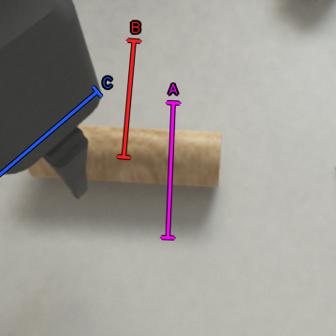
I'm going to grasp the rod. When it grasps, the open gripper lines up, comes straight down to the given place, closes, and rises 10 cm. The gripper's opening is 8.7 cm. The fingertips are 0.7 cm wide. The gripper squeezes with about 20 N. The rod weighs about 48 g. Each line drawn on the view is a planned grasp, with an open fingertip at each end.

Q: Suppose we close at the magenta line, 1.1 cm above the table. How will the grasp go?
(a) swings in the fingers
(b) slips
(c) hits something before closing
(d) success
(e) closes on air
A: d
